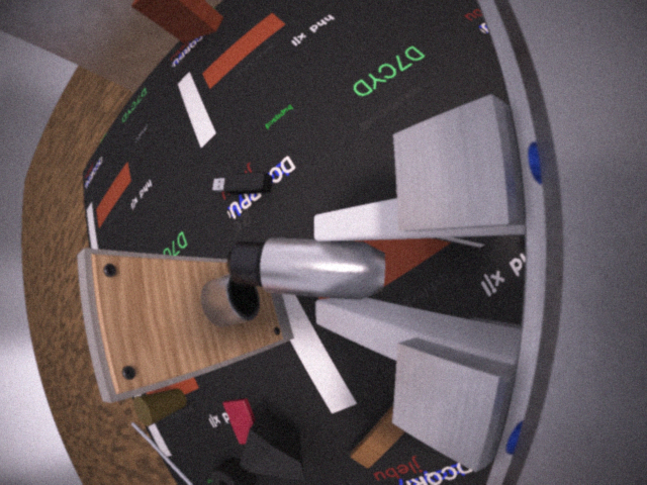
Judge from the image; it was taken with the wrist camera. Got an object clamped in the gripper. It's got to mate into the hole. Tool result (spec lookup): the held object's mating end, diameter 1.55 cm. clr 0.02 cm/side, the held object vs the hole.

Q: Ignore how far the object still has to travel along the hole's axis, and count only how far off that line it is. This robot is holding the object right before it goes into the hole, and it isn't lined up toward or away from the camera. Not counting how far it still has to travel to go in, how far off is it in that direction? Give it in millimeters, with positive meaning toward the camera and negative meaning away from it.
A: +9.3 mm
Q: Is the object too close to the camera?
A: Yes.
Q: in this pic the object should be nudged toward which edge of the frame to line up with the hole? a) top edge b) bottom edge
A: b
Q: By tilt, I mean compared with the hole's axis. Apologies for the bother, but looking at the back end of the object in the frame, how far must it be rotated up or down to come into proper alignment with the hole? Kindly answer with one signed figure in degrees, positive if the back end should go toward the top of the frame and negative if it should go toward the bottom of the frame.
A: +23°
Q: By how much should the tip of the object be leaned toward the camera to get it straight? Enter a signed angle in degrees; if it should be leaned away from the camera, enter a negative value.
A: -10°
